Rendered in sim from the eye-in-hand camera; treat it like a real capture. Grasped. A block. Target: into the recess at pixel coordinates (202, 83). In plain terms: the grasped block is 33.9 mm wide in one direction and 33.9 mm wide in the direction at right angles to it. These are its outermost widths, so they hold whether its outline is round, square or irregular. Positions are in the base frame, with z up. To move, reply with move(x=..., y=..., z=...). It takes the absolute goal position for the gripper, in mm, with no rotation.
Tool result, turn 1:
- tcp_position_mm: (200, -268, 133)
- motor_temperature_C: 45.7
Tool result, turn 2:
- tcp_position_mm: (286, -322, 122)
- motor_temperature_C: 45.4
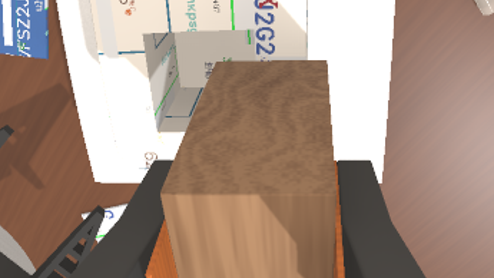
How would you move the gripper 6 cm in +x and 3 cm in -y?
move(x=346, y=-352, z=122)
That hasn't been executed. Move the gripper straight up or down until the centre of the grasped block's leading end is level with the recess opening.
move(x=286, y=-322, z=120)
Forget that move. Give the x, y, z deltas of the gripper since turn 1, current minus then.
(86, -54, -11)
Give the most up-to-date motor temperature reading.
45.4 C
